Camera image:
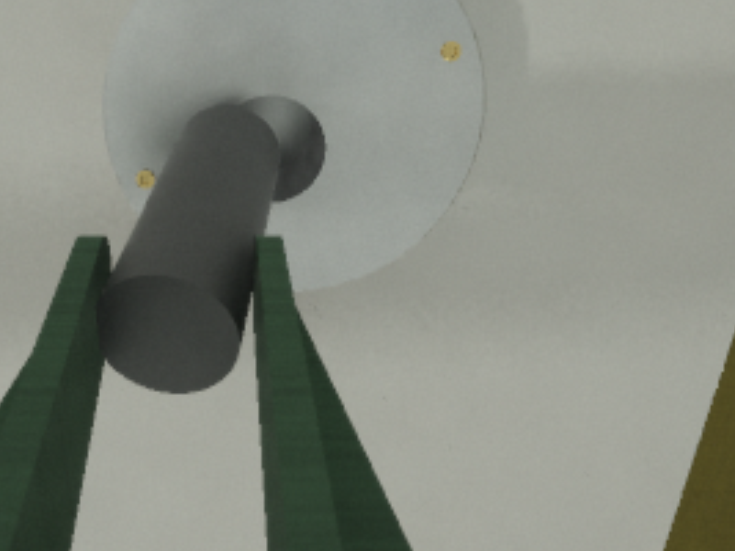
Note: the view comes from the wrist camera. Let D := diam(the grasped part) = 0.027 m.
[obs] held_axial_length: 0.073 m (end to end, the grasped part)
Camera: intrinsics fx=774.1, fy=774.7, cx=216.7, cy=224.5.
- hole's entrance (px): [270, 150]
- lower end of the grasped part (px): [228, 154]
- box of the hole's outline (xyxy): [215, 95, 325, 203]
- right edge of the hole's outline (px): [325, 150]
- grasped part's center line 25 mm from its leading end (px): [211, 202]
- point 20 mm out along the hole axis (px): [276, 169]
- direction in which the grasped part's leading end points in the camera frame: [0.17, -0.52, 0.84]
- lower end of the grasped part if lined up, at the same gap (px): [272, 155]
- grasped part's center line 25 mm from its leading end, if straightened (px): [230, 179]
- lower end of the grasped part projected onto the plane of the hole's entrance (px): [228, 149]
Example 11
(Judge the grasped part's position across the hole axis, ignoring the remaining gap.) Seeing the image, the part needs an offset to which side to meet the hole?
The right
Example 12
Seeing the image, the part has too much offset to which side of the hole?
The left
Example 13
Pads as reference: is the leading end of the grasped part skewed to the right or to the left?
right
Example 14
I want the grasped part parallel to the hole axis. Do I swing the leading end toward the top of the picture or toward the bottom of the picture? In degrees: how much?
13° down
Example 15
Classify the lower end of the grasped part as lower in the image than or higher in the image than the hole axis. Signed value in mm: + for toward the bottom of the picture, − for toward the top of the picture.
0
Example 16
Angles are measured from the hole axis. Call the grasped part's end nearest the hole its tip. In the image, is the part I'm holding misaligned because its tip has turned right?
Yes
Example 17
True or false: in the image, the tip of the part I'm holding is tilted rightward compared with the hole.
True
